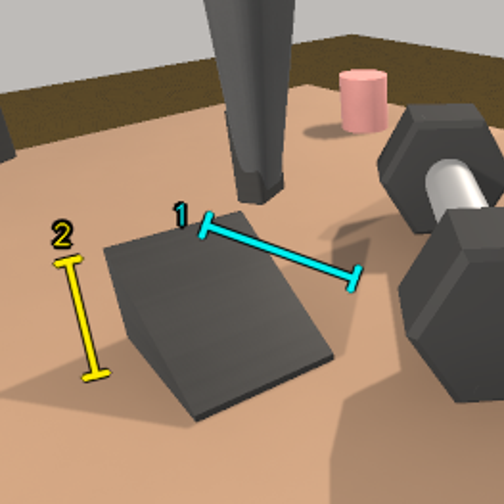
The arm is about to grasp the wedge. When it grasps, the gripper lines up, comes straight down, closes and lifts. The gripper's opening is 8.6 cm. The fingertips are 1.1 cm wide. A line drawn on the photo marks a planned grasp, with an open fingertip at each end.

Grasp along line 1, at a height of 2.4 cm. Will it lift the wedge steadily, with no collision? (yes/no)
no
